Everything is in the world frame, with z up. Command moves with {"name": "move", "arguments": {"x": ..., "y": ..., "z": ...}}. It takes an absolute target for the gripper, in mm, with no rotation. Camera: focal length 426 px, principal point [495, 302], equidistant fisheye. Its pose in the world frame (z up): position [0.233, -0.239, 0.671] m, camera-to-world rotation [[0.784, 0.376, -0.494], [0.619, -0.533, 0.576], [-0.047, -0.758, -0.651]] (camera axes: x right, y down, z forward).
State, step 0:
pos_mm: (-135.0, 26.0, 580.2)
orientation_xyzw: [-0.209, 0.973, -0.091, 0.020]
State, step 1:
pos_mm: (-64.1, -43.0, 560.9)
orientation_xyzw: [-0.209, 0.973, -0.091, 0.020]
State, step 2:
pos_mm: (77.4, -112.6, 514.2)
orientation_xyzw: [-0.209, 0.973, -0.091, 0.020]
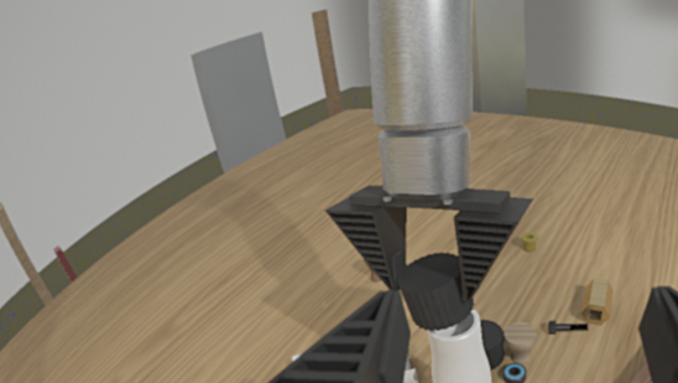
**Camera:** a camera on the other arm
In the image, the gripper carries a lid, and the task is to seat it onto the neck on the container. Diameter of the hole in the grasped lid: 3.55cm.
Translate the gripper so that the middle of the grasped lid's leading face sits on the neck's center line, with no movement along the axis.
{"name": "move", "arguments": {"x": 82.2, "y": -110.4, "z": 514.2}}
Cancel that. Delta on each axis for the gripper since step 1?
(141.5, -69.6, -46.7)
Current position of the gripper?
(77.4, -112.6, 514.2)
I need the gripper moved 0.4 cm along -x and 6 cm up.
{"name": "move", "arguments": {"x": 73.4, "y": -112.6, "z": 574.2}}
